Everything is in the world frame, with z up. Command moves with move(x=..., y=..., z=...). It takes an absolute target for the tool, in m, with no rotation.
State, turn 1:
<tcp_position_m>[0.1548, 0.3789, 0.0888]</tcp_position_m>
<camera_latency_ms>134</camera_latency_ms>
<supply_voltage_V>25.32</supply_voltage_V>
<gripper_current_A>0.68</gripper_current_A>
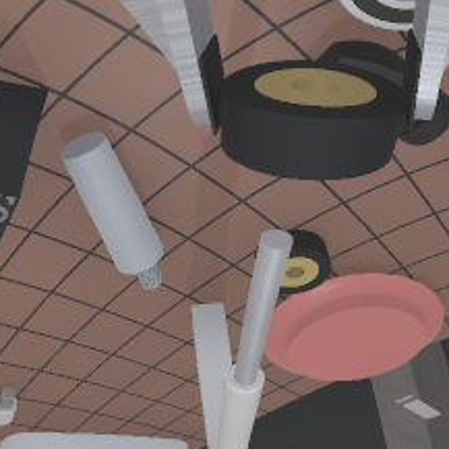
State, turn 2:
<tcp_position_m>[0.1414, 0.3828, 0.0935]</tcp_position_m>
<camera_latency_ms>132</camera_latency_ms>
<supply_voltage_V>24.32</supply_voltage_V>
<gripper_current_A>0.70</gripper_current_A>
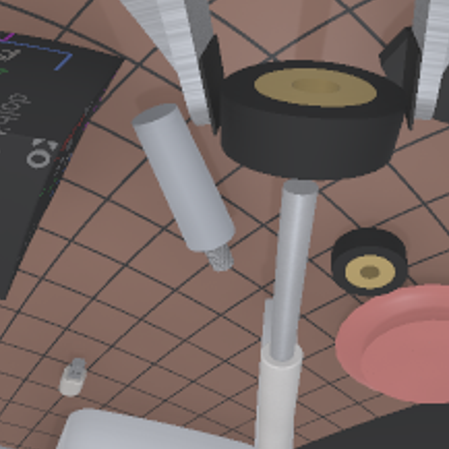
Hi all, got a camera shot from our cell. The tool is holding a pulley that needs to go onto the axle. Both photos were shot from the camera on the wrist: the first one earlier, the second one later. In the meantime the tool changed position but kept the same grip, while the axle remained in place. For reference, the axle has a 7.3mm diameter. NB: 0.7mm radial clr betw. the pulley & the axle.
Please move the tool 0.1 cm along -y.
move(x=0.1414, y=0.3818, z=0.0935)
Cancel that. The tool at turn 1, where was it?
[0.1548, 0.3789, 0.0888]
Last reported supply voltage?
24.32 V
